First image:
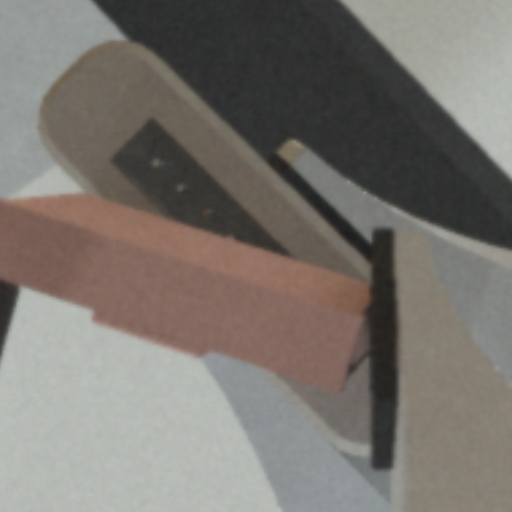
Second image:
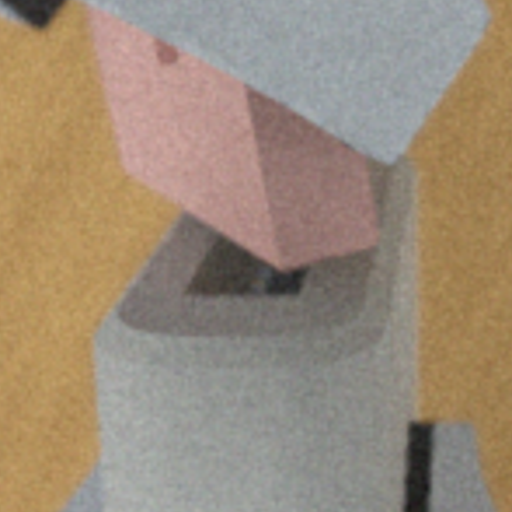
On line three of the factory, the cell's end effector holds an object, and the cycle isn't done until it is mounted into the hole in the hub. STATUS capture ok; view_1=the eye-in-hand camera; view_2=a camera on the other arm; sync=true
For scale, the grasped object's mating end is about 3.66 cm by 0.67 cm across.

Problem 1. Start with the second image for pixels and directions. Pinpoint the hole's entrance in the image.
(276, 220)

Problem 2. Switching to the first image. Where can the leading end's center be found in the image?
(223, 267)

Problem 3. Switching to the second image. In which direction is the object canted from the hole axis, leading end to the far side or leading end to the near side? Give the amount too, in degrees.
Far side, 1°

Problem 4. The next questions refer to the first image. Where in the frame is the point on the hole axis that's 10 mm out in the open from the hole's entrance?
(227, 242)

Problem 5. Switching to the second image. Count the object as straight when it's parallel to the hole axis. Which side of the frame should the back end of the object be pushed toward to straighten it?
Right

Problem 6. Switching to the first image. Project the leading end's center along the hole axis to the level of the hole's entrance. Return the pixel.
(225, 268)

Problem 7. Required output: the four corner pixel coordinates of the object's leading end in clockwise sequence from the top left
(84, 192), (387, 288), (370, 346), (68, 247)

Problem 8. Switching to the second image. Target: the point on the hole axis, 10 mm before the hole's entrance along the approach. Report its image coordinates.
(272, 80)

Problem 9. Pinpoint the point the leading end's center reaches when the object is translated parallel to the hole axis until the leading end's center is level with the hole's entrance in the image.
(237, 221)

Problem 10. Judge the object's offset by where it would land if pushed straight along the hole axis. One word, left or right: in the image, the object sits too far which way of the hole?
left

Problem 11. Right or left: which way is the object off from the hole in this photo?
It's off to the left.

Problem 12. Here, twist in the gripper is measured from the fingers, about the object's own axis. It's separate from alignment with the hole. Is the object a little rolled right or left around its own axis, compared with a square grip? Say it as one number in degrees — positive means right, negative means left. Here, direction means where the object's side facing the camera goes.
-15

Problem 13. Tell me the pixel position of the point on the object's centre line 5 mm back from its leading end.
(222, 137)

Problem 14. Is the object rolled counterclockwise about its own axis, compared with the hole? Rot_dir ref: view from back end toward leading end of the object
Yes

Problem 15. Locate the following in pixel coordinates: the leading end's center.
(236, 205)

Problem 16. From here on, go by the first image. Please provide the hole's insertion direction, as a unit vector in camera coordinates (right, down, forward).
[0.14, 0.16, 0.98]

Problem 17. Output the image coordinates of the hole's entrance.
(241, 249)

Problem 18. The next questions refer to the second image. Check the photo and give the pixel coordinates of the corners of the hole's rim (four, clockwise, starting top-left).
(259, 164), (346, 165), (298, 296), (181, 295)

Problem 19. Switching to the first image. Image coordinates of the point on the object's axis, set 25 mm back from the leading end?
(159, 290)

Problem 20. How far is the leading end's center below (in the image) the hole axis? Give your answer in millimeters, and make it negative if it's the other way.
2

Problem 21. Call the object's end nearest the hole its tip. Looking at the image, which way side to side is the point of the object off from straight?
Right

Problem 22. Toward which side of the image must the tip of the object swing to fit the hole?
Left
